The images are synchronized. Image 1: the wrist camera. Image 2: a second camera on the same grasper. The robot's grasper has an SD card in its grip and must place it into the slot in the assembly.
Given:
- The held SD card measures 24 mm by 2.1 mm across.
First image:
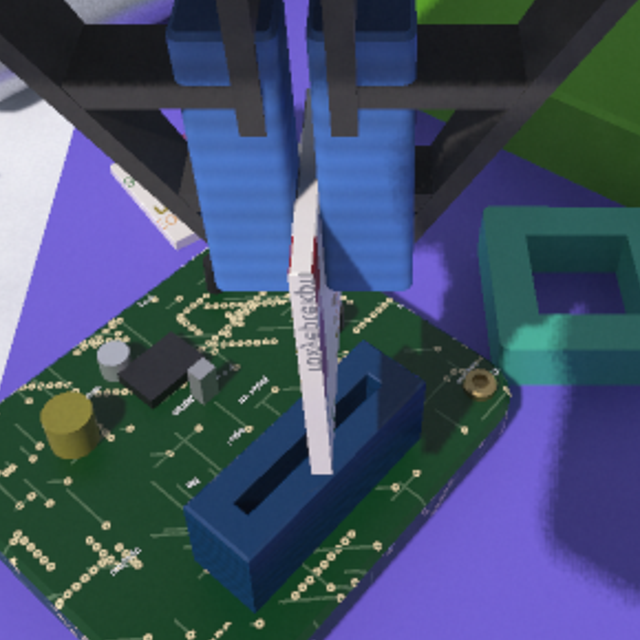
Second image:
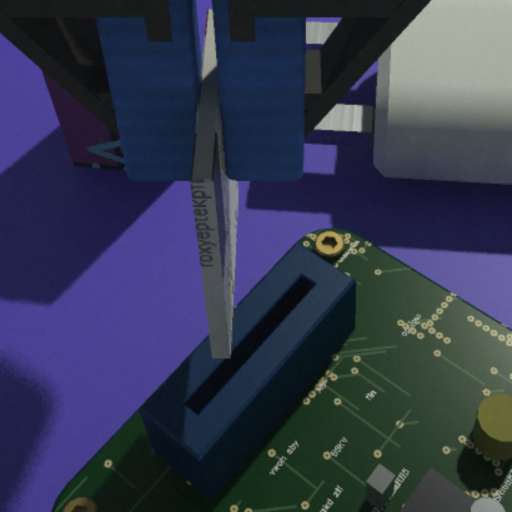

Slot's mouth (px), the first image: [311, 439]
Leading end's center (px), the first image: [327, 378]
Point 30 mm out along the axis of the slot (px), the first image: [305, 279]
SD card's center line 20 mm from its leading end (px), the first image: [317, 261]
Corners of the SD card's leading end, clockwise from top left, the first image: [323, 296], [340, 296], [332, 474], [311, 474]
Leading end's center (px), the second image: [226, 271]
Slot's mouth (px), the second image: [252, 340]
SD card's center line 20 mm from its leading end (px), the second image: [217, 166]
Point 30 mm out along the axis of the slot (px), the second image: [232, 205]
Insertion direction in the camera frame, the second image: [0.04, 0.68, 0.73]
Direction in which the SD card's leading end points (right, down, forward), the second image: [0.00, 0.69, 0.72]
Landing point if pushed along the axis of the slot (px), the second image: [236, 331]
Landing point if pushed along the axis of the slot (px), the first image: [328, 450]
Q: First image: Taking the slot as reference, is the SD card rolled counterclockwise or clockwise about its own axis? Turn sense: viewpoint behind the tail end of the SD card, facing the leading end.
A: Counterclockwise
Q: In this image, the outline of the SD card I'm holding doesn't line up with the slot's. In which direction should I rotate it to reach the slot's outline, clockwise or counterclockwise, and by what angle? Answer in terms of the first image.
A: Clockwise, 39°.
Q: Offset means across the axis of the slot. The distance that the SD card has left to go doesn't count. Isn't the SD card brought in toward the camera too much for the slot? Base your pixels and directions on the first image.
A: Yes
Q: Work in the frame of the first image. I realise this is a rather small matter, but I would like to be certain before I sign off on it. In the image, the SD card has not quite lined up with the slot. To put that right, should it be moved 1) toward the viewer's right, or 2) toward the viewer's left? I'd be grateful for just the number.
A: 2
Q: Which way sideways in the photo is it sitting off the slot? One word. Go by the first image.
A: right
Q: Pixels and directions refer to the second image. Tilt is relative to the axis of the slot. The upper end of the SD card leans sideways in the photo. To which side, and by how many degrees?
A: Right, 3°
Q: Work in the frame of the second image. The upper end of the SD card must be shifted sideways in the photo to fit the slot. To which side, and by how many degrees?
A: Left, 3°
